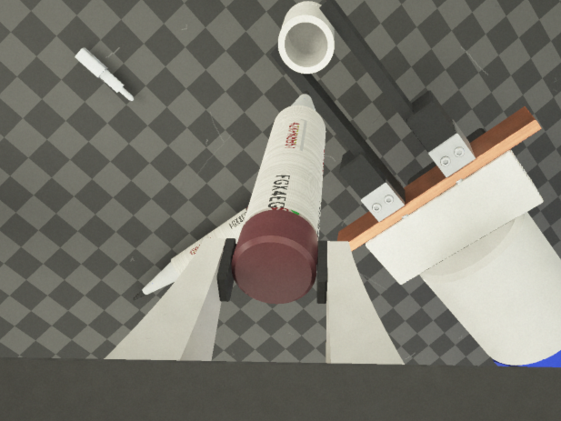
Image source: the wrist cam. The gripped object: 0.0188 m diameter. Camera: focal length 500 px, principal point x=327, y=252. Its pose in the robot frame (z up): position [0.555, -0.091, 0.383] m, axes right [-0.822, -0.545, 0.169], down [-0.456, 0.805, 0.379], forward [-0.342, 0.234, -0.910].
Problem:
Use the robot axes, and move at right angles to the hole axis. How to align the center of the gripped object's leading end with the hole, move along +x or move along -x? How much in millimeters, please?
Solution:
+x, 8 mm
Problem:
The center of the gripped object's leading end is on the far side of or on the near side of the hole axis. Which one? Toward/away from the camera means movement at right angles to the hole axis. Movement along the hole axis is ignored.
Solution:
far side
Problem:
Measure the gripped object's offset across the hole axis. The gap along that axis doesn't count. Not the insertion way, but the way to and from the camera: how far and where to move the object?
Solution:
13 mm closer to the camera
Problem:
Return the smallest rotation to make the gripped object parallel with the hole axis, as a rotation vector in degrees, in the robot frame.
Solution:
[-2, -2, 1]
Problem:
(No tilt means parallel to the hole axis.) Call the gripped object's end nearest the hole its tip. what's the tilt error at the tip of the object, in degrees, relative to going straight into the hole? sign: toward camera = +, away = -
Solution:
-3.1°
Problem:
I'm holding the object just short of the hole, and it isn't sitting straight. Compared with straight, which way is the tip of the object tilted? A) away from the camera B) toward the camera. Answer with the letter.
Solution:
A
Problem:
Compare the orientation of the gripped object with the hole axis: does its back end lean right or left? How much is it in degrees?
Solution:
left, 0.9°
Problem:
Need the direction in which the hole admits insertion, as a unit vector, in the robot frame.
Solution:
[0.00, -0.32, -0.95]
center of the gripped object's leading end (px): x=306, y=92
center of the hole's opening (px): x=306, y=45
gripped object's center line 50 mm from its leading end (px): x=298, y=136
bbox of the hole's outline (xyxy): [284, 22, 327, 67]
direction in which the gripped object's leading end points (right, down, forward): [0.02, -0.57, 0.82]
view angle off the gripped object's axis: 17.4°
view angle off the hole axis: 15.9°
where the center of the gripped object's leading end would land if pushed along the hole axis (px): x=308, y=74
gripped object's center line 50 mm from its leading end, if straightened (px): x=299, y=144
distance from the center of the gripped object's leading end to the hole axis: 13 mm
